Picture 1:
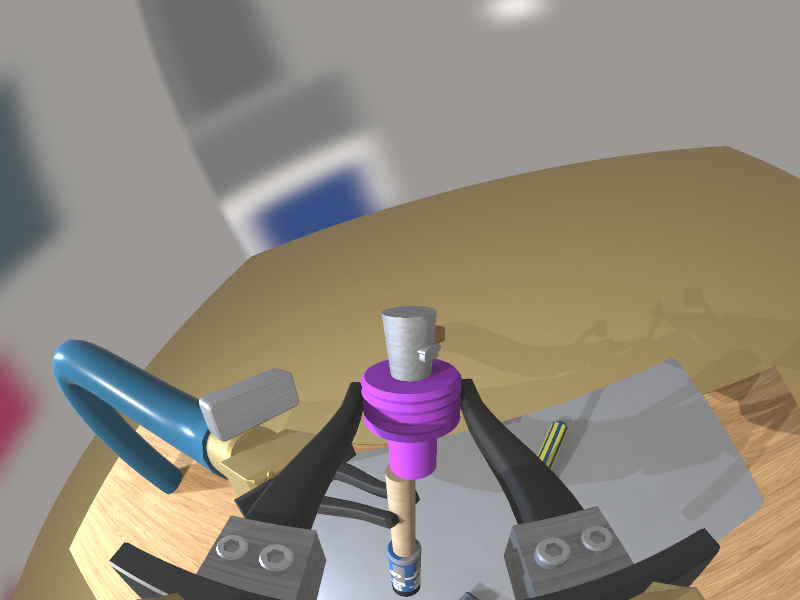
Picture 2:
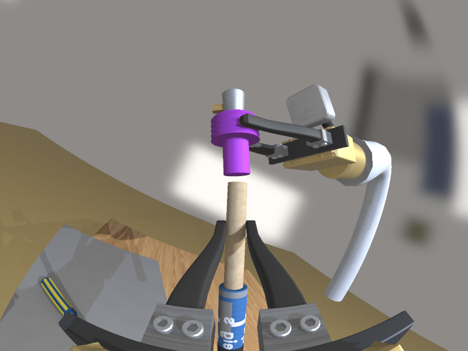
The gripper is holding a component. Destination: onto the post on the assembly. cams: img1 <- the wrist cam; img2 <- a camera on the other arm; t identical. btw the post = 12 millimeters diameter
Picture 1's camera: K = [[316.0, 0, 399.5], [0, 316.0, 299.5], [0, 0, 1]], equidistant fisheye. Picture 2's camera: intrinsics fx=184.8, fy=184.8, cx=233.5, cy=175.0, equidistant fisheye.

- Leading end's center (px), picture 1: [413, 465]
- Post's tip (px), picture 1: [400, 471]
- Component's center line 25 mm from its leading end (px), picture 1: [412, 410]
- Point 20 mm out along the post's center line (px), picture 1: [398, 434]
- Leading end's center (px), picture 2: [237, 174]
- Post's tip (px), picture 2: [237, 183]
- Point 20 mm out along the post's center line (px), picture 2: [238, 152]
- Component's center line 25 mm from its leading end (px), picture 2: [235, 138]
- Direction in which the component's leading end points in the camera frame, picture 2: [0.04, 0.99, -0.13]
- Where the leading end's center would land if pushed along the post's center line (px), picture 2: [236, 184]
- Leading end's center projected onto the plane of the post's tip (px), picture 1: [413, 476]
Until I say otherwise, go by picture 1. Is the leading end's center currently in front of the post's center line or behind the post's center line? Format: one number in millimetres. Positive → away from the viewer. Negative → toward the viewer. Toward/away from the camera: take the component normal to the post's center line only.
-3.0
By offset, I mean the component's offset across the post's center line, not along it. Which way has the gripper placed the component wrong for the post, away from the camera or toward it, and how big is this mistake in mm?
Toward the camera, 3.0 mm.
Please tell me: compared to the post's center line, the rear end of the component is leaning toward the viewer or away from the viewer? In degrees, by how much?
6° away
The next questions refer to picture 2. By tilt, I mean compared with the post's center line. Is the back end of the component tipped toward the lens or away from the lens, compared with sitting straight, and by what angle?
Toward the lens, 4°
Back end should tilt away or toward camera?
away
